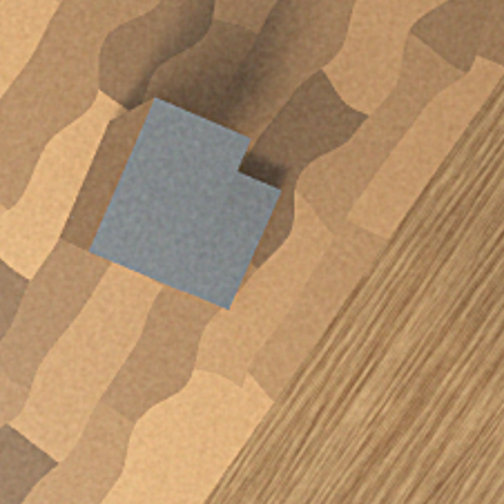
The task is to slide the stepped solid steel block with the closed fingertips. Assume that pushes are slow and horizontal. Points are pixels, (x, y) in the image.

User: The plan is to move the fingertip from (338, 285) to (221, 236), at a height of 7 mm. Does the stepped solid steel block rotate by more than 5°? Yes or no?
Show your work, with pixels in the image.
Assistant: In the image, it goes mostly left.
The center of mass is at (151, 200). Projected to the push's height, it's at (136, 200).
The push's line passes through the center of mass.
Pushing left, through the center of mass, slides it with almost no turn.
Answer: No
